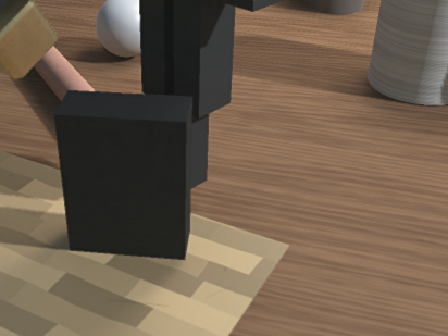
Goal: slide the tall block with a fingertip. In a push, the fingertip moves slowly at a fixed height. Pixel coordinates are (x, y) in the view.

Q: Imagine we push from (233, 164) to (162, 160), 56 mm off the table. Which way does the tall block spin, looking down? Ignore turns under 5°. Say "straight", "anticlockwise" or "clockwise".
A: straight

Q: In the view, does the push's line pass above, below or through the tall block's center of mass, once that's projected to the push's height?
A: Through it

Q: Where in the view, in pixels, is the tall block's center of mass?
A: (128, 177)

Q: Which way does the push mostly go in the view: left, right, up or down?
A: left
